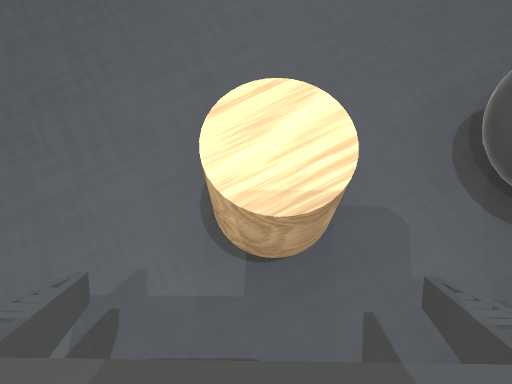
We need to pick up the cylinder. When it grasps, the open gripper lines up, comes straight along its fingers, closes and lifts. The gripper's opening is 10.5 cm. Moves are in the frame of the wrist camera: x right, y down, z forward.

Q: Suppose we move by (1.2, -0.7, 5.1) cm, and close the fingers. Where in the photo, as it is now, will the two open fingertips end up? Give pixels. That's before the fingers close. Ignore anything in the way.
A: (163, 244) and (403, 247)

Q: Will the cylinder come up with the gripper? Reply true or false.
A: false
